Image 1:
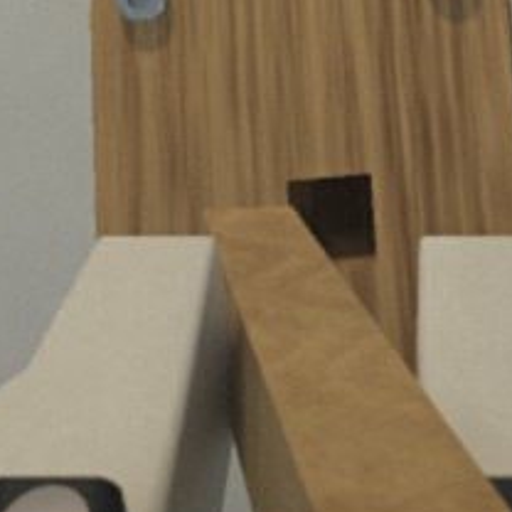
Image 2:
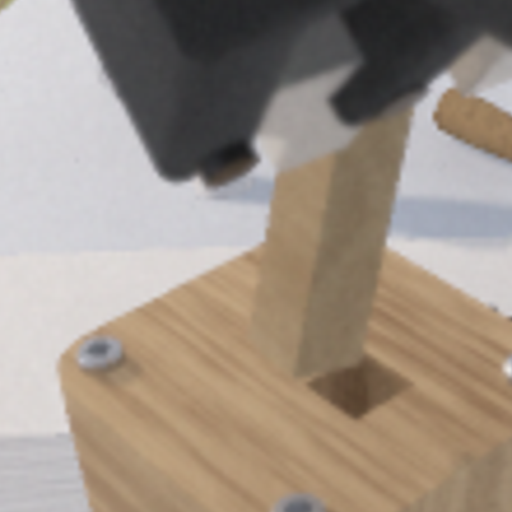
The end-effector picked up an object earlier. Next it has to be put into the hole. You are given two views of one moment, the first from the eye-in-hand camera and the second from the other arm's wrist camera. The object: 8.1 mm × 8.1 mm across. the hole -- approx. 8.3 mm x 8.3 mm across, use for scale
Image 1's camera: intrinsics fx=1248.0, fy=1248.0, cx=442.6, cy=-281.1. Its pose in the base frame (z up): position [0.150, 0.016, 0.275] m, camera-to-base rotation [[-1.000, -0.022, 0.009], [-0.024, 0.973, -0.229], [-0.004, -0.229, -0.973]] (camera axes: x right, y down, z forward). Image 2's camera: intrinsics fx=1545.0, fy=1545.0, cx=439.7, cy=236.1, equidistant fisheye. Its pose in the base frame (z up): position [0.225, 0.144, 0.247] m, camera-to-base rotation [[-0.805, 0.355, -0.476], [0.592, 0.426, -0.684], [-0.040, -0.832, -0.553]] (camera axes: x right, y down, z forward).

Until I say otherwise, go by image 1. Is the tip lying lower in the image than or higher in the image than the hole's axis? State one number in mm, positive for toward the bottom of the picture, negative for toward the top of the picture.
1.5

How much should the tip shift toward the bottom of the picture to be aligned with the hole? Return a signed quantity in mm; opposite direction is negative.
-1.5

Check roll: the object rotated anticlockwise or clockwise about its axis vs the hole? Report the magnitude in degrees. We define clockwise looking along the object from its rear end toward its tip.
clockwise, 5°

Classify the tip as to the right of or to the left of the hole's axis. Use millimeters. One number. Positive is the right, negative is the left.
-7.0

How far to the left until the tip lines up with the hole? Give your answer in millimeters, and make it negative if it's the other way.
-7.0

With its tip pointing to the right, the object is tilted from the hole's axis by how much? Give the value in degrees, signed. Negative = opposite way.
-15

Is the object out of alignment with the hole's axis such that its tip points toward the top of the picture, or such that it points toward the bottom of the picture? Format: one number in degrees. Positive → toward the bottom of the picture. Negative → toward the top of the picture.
-3
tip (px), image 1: [245, 255]
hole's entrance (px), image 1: [331, 221]
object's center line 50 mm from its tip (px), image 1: [350, 483]
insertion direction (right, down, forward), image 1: [0.00, 0.23, 0.97]
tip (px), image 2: [304, 350]
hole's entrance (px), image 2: [359, 384]
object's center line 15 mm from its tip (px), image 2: [329, 216]
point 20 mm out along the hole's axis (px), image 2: [344, 223]
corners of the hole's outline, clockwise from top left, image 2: [303, 384], [363, 349], [415, 384], [354, 420]
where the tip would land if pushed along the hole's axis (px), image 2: [312, 419]
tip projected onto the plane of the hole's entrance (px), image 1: [259, 237]

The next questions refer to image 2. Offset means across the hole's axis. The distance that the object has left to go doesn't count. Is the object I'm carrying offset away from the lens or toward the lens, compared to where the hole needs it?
It's offset toward the lens.

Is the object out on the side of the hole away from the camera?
No
